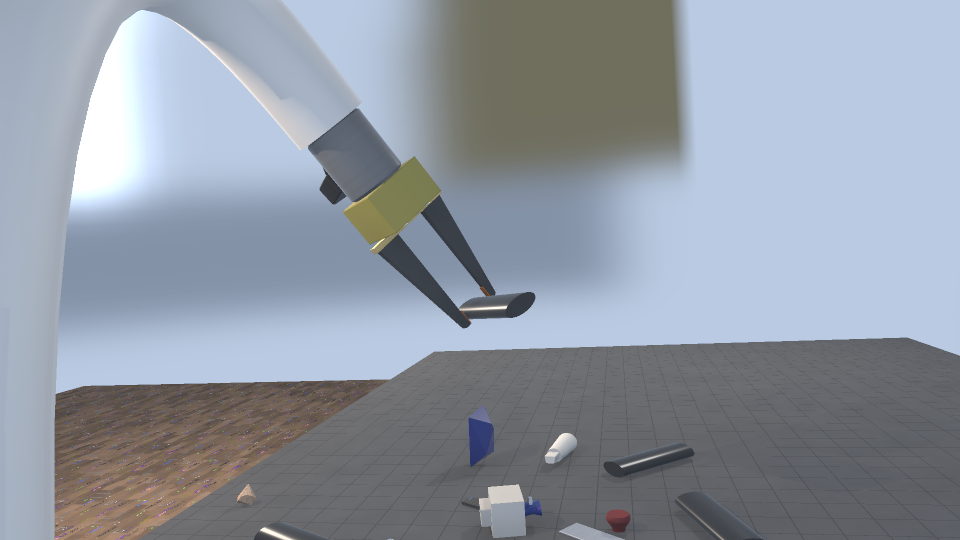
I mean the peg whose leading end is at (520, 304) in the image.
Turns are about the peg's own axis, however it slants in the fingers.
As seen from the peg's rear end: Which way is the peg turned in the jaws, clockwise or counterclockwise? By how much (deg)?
11 degrees counterclockwise
